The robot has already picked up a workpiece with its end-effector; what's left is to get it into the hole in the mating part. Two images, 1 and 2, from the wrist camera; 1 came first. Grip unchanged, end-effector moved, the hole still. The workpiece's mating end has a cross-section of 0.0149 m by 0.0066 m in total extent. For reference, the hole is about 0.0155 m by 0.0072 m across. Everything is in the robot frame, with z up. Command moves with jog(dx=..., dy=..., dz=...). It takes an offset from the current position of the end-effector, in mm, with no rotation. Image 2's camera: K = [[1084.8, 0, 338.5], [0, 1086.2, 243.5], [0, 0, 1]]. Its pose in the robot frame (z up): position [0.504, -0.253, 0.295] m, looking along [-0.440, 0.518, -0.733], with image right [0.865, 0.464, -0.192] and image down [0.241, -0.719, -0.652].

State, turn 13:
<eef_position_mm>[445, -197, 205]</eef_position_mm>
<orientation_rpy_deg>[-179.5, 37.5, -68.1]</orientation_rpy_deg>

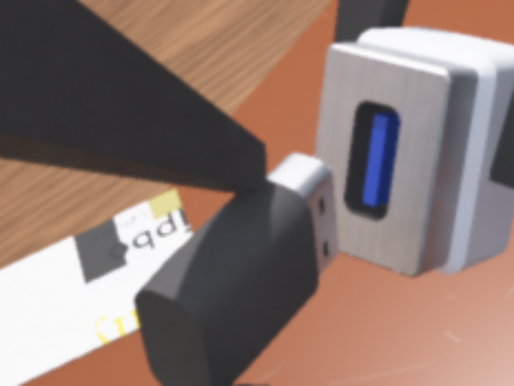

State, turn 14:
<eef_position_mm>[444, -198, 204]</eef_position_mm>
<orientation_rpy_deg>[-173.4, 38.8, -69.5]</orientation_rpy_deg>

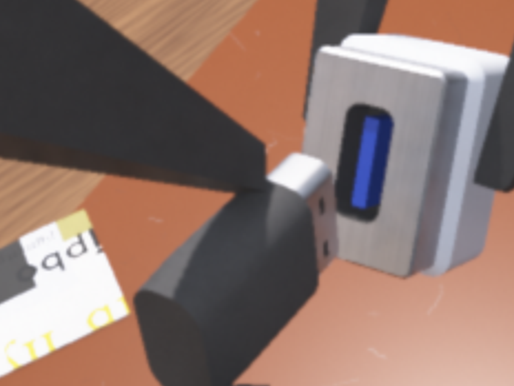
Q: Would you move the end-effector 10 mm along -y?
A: jog(dx=0, dy=-10, dz=0)

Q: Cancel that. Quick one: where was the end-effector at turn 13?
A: [445, -197, 205]

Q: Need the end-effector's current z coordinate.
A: 204 mm
